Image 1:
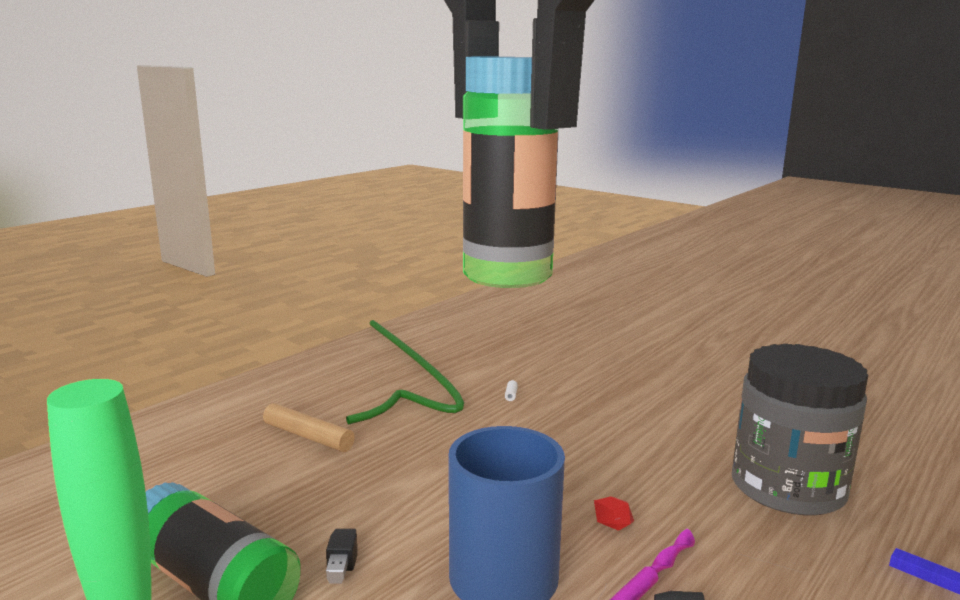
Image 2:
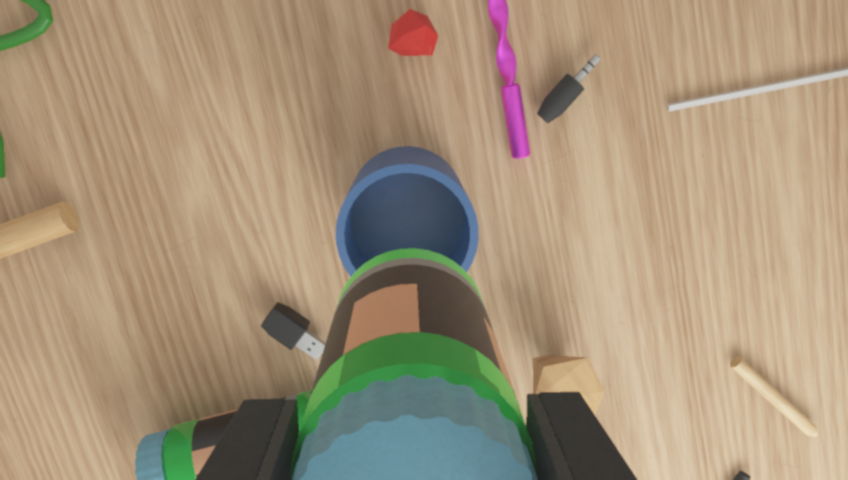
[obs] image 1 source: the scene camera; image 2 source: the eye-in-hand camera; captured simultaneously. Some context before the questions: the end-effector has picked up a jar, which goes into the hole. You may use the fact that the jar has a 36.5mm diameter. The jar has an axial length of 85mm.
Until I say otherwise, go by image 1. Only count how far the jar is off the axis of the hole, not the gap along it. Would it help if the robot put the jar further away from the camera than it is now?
Yes
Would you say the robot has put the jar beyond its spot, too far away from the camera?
No
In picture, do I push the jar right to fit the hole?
Yes
